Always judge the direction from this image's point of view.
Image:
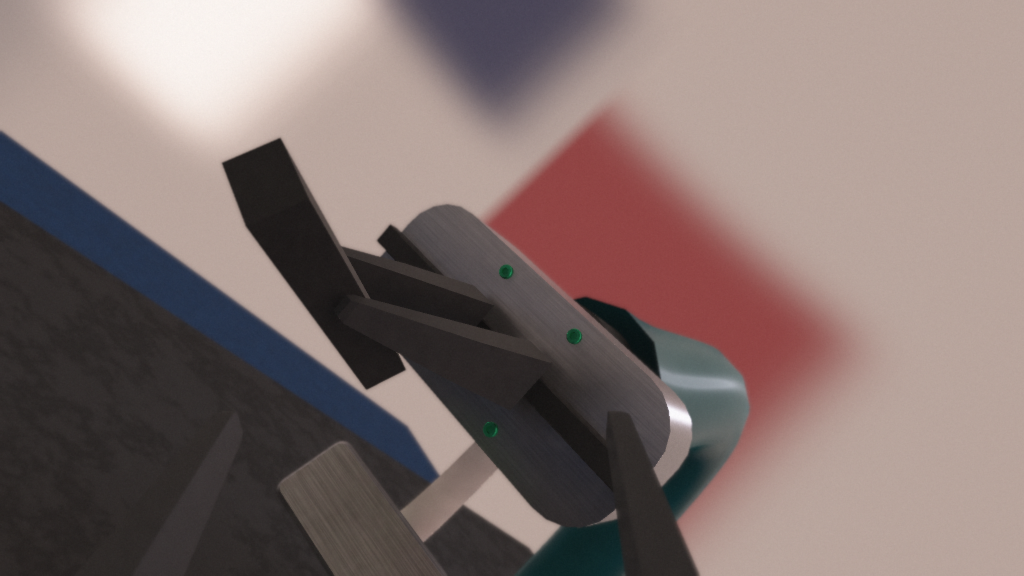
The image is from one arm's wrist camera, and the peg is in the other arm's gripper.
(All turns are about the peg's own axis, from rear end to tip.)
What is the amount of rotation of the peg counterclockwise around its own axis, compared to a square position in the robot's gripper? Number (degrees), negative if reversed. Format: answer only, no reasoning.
-13
